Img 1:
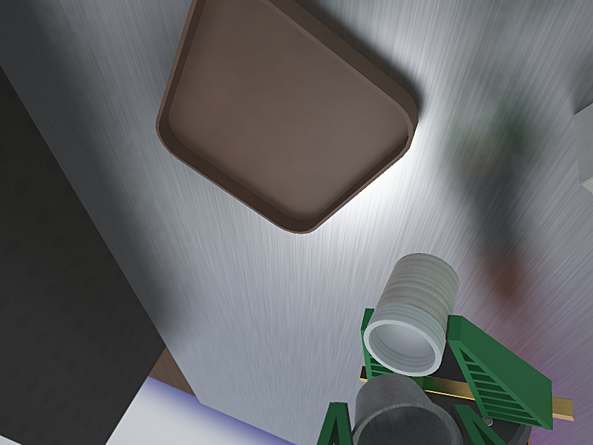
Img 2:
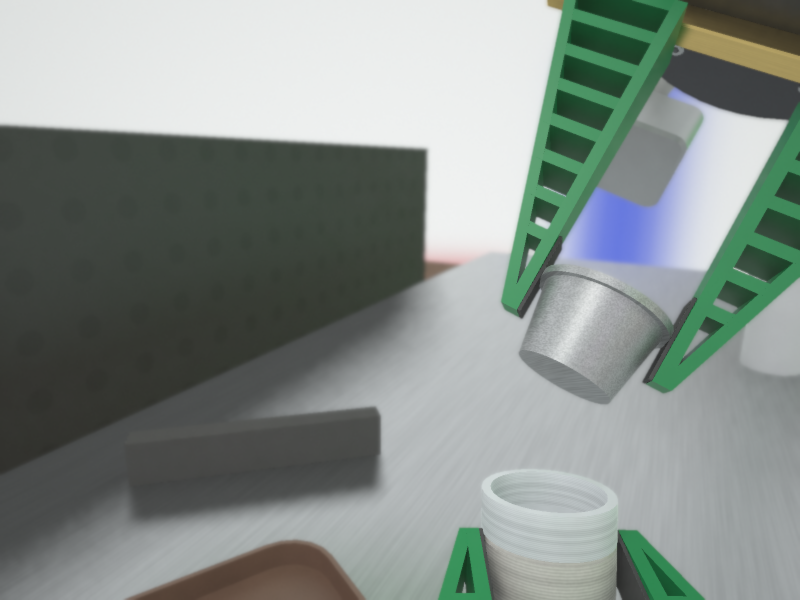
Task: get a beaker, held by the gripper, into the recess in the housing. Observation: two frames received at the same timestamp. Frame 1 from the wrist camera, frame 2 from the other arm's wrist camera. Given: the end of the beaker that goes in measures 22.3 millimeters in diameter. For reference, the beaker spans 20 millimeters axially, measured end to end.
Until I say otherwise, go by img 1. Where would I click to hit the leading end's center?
(389, 403)
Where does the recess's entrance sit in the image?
(400, 349)
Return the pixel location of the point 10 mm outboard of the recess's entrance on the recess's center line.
(393, 370)
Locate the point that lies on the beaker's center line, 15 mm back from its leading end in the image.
(401, 438)
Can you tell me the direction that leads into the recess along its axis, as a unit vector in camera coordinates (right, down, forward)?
[0.45, -0.52, 0.72]
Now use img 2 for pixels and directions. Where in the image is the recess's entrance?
(547, 490)
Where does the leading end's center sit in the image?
(562, 377)
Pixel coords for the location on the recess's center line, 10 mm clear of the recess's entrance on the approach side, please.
(548, 445)
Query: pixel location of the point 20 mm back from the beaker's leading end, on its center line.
(604, 304)
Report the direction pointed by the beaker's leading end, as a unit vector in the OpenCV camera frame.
[-0.54, 0.82, -0.19]
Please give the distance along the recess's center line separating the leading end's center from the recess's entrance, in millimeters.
25 mm
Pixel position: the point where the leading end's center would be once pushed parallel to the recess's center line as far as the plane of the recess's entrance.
(560, 487)
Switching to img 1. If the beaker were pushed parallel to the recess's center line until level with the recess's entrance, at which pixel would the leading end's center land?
(408, 346)
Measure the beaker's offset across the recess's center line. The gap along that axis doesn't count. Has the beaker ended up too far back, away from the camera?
No
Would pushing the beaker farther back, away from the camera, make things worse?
No
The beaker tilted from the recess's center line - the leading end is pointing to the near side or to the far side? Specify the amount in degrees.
far side, 26°
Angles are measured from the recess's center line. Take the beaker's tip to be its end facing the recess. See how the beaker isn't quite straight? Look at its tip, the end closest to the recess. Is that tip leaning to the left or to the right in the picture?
Left
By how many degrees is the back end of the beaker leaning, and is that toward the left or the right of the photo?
24°, toward the right.
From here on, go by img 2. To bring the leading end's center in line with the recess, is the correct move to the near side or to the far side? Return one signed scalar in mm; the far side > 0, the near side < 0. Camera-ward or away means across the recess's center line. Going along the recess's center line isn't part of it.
-3
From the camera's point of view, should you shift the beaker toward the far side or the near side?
The near side
